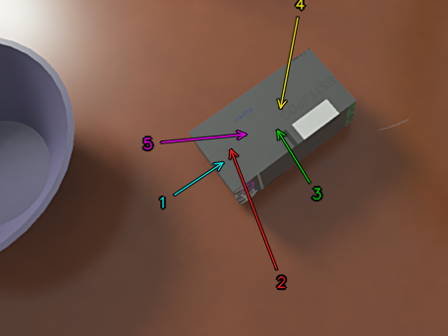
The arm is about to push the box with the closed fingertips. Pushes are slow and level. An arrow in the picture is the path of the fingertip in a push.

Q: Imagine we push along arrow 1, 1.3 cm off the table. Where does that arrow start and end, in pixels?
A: From (174, 195) to (222, 162)

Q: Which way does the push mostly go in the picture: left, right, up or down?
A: right

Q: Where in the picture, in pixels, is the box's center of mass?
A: (274, 126)

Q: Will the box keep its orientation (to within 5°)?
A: Yes
